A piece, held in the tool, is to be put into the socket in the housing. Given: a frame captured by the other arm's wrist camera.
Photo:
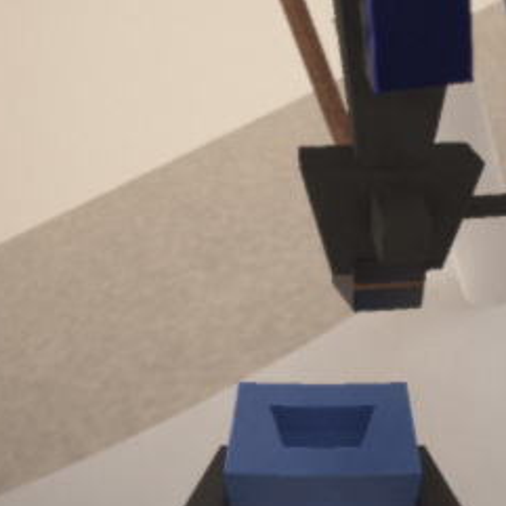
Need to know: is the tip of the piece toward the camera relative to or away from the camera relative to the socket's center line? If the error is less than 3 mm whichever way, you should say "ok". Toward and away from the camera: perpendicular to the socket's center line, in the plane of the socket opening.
away

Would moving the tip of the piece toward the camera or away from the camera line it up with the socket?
toward

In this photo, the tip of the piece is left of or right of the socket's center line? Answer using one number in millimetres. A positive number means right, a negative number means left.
+8.7

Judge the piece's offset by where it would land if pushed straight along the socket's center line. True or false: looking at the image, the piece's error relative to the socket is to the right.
True

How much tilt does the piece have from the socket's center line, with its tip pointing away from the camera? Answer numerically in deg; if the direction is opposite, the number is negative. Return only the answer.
-2
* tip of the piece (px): (383, 296)
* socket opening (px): (322, 424)
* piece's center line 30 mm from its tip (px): (391, 119)
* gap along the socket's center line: 13.3 mm
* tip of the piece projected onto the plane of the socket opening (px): (379, 357)
